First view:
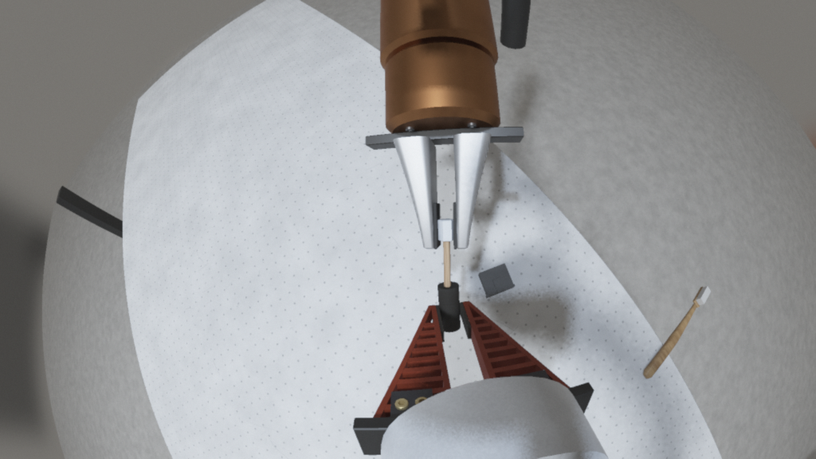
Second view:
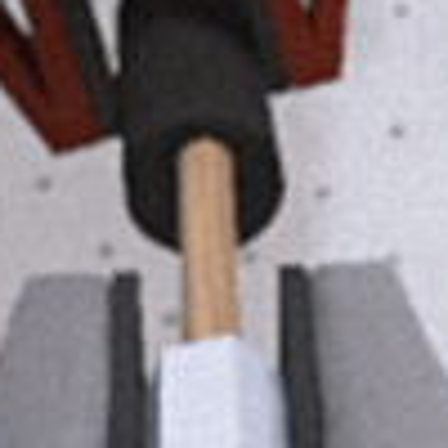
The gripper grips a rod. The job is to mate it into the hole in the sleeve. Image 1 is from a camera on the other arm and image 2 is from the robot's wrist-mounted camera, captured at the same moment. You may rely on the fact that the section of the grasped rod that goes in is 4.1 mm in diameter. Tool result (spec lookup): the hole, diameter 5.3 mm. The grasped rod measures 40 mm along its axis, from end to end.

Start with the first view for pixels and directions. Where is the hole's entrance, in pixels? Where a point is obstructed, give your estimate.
(448, 285)
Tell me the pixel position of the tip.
(447, 286)
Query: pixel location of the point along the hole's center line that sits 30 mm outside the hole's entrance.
(444, 236)
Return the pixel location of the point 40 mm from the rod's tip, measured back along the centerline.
(446, 220)
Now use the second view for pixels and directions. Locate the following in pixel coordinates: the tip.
(204, 159)
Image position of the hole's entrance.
(204, 189)
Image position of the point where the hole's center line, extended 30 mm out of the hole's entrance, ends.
(233, 428)
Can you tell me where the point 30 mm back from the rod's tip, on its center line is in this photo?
(214, 402)
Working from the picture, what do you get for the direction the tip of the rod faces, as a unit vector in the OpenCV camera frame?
[-0.03, -0.50, 0.86]
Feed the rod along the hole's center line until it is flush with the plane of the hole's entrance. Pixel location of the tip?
(204, 158)
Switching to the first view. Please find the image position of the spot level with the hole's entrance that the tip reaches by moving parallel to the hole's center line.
(447, 286)
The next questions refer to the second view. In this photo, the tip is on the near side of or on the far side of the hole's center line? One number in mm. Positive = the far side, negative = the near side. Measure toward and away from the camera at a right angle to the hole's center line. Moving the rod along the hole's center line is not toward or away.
-2.9
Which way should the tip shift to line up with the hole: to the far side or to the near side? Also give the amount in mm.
far side, 2.9 mm
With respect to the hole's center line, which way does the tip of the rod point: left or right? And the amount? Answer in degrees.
right, 3°
